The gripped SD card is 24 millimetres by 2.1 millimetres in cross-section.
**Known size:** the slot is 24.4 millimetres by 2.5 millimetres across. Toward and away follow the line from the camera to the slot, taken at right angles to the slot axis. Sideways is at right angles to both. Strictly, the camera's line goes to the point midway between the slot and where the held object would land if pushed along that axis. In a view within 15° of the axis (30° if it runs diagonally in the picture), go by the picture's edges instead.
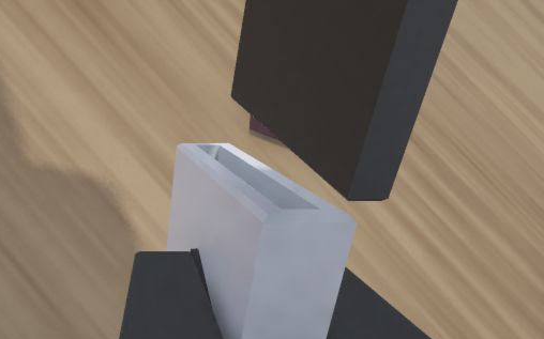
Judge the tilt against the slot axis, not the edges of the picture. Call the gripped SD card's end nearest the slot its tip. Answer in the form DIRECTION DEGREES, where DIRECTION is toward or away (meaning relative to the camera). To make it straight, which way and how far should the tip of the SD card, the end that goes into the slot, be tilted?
toward 7

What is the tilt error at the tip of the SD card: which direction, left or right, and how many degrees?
Left, 2°

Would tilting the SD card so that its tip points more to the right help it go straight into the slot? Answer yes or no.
yes

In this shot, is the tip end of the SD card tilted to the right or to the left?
It's tilted to the left.

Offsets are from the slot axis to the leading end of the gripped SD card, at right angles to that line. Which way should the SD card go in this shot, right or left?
It should go left.

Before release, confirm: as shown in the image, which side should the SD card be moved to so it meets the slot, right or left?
Left

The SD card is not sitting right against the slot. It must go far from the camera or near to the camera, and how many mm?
Far from the camera, by 6.3 mm.
